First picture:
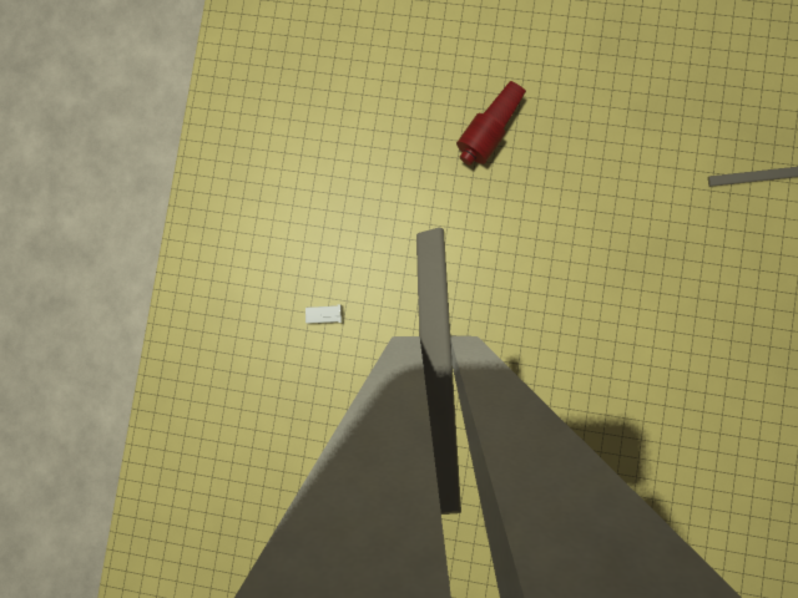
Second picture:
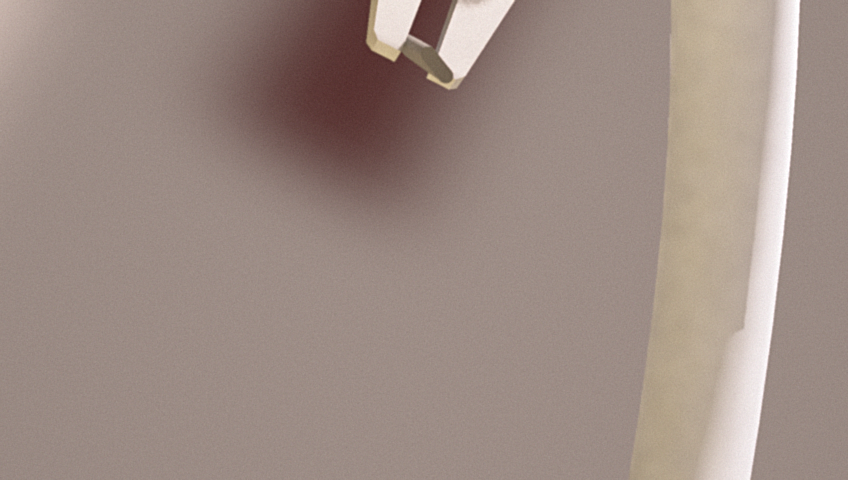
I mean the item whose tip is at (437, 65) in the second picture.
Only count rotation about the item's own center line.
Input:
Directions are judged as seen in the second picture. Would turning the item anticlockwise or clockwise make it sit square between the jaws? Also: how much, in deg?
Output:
Anticlockwise, 24°

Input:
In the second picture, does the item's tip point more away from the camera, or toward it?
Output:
Toward
